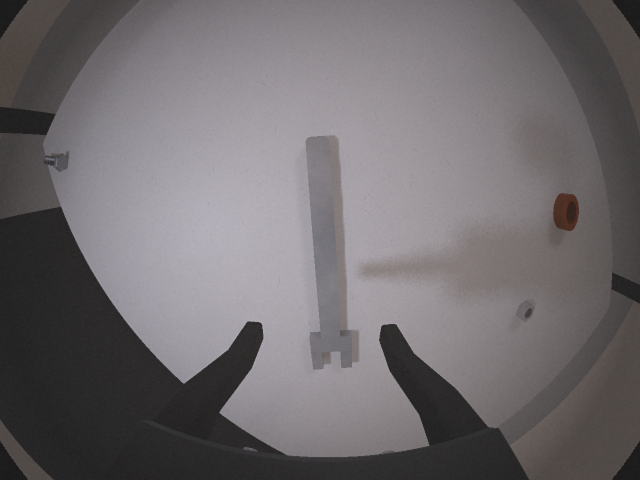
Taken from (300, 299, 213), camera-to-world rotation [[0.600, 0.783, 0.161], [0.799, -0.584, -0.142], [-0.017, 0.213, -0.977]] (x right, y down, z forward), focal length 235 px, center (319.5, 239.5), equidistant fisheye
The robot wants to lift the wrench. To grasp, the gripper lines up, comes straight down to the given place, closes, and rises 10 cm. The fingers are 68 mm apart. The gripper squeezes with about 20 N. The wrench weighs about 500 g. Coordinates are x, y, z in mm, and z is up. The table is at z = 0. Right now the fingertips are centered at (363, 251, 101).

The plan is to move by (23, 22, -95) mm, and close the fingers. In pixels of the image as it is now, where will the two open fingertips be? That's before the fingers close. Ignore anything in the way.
(320, 280) and (390, 280)

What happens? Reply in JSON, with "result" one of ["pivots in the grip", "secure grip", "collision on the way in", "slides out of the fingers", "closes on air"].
{"result": "collision on the way in"}
